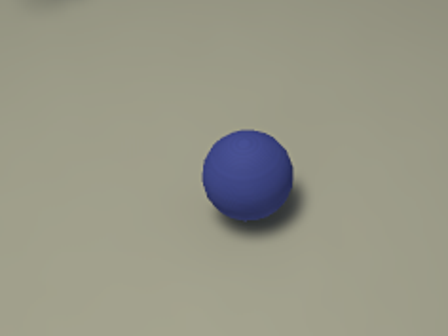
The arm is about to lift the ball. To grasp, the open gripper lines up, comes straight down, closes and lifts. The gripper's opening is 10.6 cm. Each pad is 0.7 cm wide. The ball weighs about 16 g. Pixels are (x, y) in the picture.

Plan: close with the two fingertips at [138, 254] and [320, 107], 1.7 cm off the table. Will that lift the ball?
Yes
